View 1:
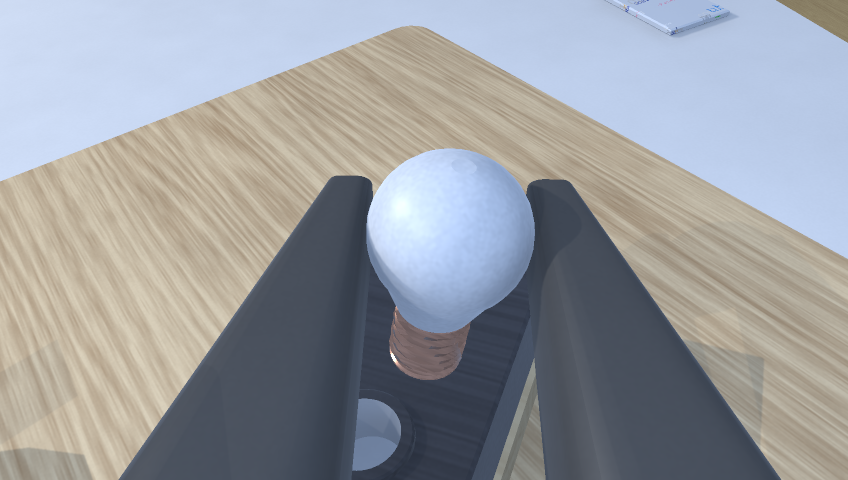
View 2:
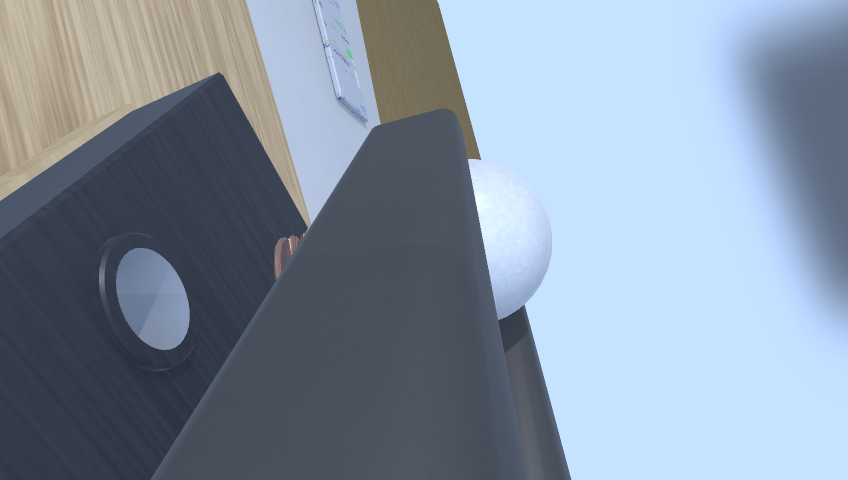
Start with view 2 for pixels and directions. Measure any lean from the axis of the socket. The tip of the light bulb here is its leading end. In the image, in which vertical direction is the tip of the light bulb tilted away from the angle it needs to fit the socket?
Up
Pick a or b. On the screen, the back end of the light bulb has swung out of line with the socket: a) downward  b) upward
a
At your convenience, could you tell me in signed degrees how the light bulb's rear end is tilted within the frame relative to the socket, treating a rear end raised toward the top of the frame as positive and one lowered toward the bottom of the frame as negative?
-8.2°
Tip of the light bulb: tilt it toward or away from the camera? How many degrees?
Away, 7.7°
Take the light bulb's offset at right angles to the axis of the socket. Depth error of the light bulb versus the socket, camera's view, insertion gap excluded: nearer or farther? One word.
farther
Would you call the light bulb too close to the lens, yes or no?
No
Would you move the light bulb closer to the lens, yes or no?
Yes
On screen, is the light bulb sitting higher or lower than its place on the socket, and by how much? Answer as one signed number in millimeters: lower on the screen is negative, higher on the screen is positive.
-3 mm
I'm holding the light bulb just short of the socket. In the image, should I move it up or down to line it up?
up
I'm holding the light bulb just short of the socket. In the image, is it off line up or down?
down
